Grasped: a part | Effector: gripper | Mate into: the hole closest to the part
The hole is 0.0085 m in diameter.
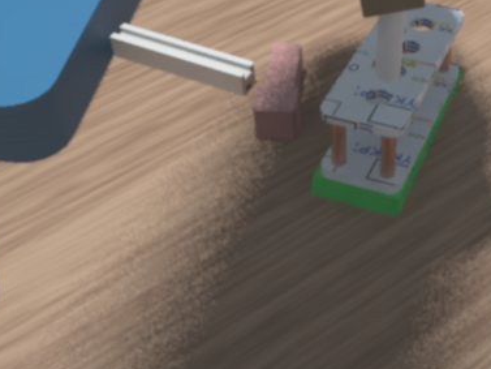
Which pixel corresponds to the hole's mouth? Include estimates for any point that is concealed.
x=378, y=97
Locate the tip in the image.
x=386, y=80
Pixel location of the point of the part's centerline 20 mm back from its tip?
x=390, y=23
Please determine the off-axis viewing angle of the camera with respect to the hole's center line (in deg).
53°
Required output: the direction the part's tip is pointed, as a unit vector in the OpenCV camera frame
[-0.05, 0.80, 0.60]
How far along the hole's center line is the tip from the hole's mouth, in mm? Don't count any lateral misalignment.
6 mm
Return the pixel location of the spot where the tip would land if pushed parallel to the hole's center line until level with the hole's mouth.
x=386, y=96
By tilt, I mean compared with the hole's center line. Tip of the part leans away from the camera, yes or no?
No
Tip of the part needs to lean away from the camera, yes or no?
Yes
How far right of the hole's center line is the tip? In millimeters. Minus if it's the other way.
3
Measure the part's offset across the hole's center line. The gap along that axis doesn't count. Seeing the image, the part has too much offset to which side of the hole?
The right
